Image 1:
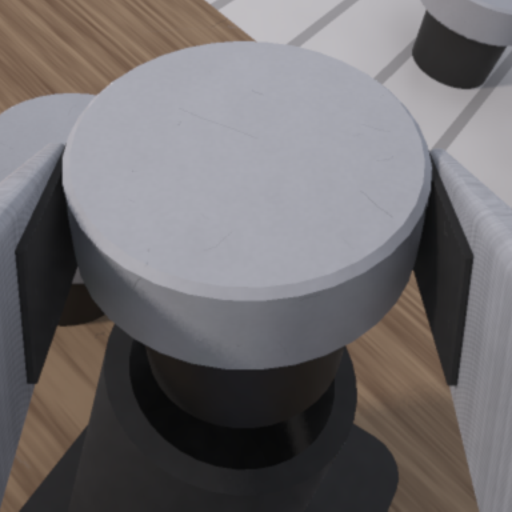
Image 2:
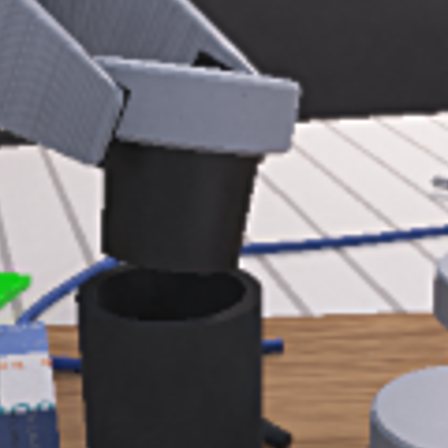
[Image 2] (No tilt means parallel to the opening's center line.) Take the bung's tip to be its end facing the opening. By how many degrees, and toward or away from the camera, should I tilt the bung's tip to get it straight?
9 degrees, away from the camera.

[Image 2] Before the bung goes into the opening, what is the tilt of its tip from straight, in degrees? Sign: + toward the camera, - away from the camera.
+9°

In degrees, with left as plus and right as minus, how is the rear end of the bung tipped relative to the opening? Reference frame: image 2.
-9°

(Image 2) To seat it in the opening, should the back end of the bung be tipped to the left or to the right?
left
